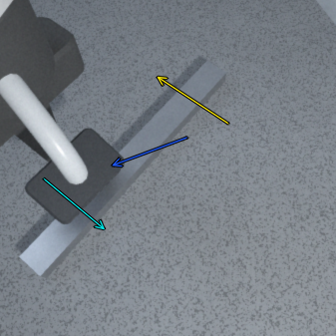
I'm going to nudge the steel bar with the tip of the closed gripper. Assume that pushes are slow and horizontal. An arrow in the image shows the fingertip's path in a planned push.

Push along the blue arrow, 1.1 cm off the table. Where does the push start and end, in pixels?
From (186, 137) to (113, 165)

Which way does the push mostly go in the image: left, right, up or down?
left

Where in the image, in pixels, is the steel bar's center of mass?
(135, 157)

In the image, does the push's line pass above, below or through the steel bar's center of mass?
Through it

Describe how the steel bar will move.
It slides along with almost no turn.
